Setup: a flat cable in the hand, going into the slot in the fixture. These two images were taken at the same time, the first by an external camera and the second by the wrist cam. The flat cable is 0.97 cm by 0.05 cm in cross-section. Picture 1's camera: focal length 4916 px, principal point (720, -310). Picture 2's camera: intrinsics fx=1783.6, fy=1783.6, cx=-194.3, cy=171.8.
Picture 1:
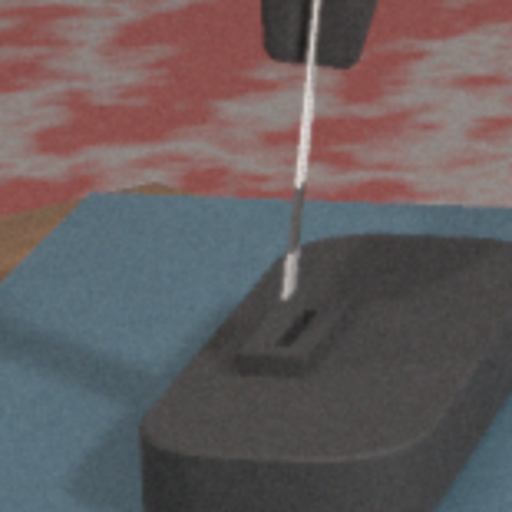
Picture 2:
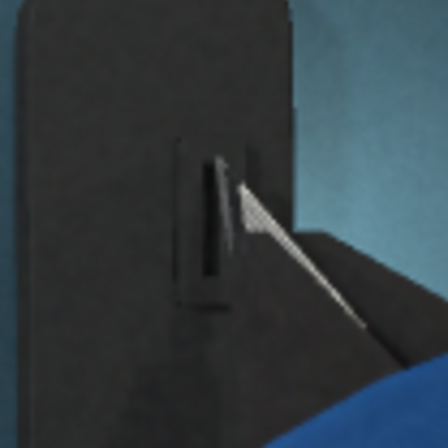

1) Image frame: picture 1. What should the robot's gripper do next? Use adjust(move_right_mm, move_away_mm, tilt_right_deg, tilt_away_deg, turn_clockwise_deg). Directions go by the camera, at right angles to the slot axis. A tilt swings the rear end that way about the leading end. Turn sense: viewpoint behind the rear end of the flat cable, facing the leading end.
adjust(0.5, 1.4, -8, -12, 11)
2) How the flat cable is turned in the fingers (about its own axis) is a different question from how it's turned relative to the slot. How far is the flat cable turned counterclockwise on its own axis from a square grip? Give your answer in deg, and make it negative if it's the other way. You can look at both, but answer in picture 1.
11
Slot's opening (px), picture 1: (295, 326)
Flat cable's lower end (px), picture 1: (288, 293)
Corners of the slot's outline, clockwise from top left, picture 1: (303, 306), (318, 307), (287, 346), (272, 345)
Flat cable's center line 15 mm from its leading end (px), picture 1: (306, 127)
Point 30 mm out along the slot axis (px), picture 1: (281, 6)
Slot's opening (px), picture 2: (212, 221)
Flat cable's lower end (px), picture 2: (224, 206)
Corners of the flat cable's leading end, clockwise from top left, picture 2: (214, 157), (219, 156), (233, 254), (229, 255)
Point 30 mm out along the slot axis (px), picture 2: (323, 232)
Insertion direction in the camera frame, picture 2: [-0.06, 0.00, 1.00]
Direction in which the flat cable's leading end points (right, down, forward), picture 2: [0.02, -0.25, 0.97]
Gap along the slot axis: 3.6 mm
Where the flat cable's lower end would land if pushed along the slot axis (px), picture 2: (213, 205)
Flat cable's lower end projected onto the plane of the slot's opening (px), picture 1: (290, 331)
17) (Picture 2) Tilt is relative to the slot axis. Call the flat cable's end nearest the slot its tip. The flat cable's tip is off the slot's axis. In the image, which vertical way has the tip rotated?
Up
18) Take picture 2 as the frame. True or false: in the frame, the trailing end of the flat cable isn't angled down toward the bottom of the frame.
False
